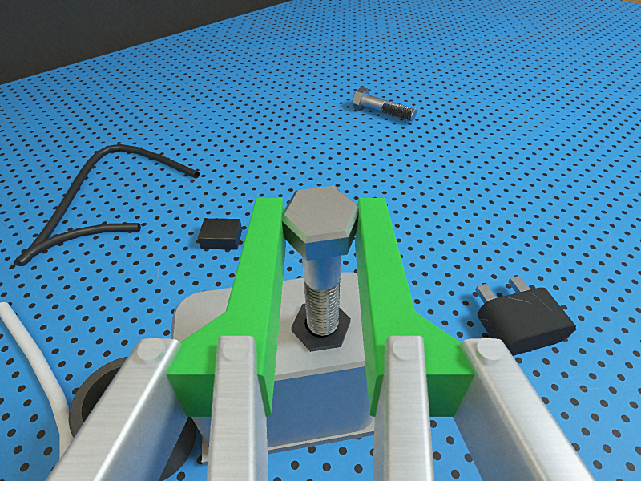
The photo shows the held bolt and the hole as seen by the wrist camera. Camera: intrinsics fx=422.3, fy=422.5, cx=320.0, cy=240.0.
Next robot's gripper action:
Tilt the held bolt's top 5 degrees further from the camera, pivoting on its tip. Move the held bolt 0.6 mm to the left and 0.7 mm further from the camera. Then guide it straight in.
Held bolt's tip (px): (322, 321)
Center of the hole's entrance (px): (321, 322)
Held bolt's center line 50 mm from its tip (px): (320, 234)
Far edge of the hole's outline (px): (321, 309)
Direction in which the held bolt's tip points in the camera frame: [0.01, 0.63, 0.78]
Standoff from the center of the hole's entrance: 2.1 mm
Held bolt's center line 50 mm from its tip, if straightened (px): (322, 224)
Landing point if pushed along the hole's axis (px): (322, 324)
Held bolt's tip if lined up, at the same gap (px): (321, 319)
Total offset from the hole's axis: 0.9 mm
